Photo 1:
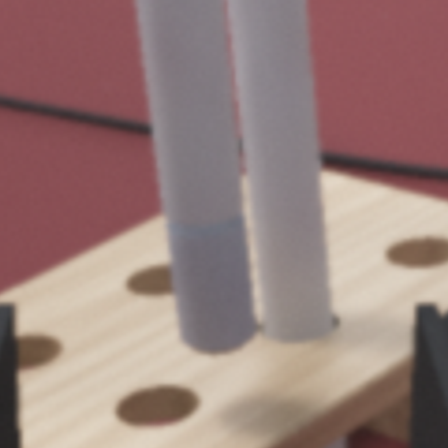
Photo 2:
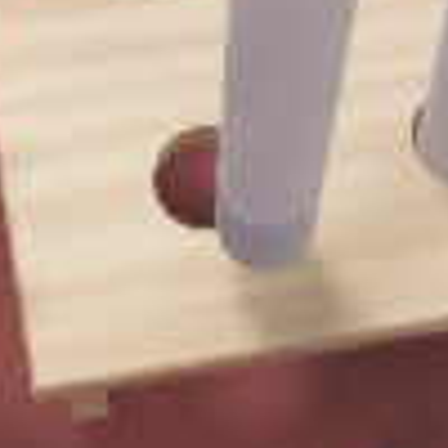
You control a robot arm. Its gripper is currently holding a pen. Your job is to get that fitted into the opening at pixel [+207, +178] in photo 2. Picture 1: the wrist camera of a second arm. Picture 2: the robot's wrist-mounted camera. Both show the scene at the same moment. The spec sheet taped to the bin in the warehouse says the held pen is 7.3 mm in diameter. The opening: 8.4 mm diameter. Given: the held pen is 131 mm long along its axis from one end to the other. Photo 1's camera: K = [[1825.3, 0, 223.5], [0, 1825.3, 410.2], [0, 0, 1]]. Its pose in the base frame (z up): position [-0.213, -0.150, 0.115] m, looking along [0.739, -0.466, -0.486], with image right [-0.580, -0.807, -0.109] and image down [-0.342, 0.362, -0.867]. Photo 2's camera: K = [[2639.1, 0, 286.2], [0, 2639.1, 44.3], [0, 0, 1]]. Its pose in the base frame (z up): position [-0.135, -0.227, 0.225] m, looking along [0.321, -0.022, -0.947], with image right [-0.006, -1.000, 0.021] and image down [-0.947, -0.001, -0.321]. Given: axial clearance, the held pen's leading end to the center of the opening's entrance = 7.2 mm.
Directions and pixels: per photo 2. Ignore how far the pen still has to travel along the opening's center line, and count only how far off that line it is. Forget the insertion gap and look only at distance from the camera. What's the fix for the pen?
Move it away from the camera.

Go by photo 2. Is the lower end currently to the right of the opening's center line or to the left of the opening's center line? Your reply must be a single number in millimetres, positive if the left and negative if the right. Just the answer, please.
-4

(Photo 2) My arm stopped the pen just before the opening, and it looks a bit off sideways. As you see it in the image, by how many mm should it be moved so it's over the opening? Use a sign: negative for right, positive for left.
+4 mm

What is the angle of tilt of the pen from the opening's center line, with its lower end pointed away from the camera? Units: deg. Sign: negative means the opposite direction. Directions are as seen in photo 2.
-1.2

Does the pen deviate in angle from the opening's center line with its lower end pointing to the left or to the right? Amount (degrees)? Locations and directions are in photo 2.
Left, 1.2 deg

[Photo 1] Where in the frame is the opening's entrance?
[157, 406]

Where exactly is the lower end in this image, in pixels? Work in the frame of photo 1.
[219, 343]

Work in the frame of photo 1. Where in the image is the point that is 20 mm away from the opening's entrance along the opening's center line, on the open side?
[129, 213]

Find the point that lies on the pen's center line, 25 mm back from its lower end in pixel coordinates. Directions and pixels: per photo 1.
[189, 81]

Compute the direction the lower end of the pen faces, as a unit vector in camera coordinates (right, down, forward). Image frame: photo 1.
[0.10, 0.88, 0.46]

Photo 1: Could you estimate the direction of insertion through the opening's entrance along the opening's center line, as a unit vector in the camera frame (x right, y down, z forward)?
[0.11, 0.87, 0.49]

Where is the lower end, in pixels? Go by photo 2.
[264, 226]

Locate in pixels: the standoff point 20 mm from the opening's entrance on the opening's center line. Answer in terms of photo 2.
[204, 98]

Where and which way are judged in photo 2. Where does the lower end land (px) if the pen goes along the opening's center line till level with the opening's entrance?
[263, 250]

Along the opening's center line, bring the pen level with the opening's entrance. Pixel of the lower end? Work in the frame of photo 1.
[228, 410]
